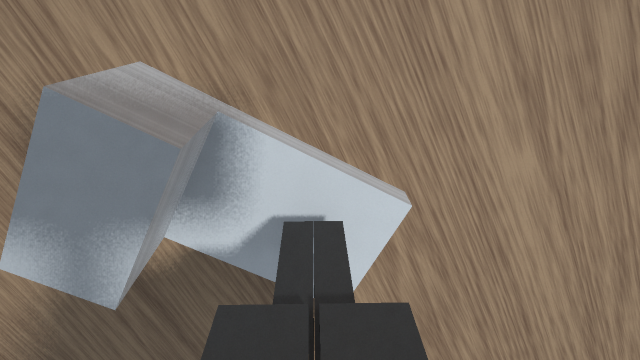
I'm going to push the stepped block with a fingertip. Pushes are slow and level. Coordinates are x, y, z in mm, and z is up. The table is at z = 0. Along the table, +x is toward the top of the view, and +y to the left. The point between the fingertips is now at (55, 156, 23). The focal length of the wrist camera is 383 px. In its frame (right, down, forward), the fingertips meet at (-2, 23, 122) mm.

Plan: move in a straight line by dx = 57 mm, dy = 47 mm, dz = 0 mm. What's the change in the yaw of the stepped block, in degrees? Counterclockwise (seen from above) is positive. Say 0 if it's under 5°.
29

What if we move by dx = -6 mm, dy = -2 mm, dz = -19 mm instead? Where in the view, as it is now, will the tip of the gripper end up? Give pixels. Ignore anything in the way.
(319, 235)

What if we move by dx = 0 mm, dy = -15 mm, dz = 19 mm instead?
(369, 289)
